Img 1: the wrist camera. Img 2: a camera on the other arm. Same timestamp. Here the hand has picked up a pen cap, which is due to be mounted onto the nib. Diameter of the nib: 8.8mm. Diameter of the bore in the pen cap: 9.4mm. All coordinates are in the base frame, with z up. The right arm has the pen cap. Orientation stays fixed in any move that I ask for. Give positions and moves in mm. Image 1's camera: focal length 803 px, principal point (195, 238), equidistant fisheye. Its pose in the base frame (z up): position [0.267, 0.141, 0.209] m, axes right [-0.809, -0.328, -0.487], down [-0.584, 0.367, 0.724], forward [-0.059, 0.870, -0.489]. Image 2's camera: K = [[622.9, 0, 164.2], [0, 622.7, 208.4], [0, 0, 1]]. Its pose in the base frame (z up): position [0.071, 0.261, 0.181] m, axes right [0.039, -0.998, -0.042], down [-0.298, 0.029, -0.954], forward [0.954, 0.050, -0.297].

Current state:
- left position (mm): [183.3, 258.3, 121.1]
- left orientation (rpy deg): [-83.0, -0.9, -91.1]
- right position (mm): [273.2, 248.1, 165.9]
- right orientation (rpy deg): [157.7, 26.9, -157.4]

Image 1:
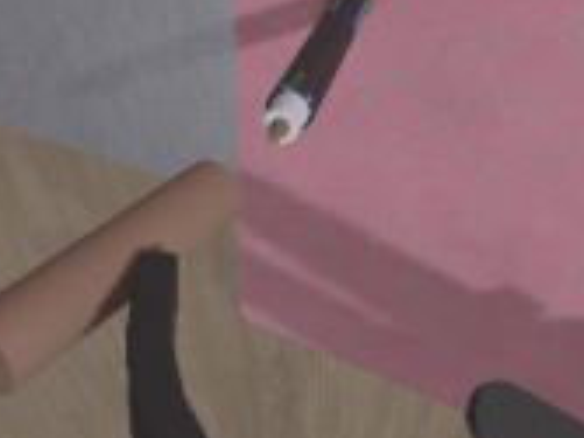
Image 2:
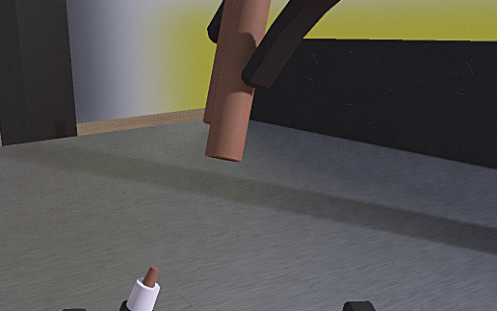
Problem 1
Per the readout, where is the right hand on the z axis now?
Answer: 165.9 mm
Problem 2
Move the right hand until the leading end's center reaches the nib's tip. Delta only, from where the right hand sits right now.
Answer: [-5.1, 22.5, -33.9]
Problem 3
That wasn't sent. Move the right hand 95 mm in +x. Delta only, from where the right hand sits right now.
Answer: [95.0, 0.0, 0.0]
